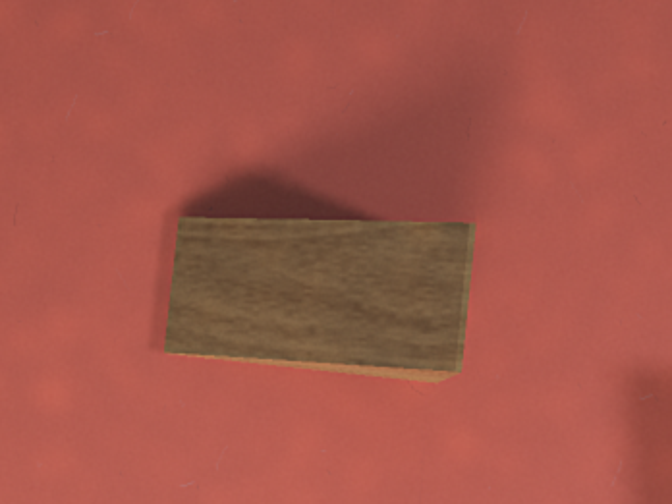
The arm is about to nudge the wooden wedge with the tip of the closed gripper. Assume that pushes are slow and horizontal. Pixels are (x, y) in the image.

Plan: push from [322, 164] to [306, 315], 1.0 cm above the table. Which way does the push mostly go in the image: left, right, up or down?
down

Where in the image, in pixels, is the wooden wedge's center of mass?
[351, 298]

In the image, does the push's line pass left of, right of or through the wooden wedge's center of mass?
Left of it

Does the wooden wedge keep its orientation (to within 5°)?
No.
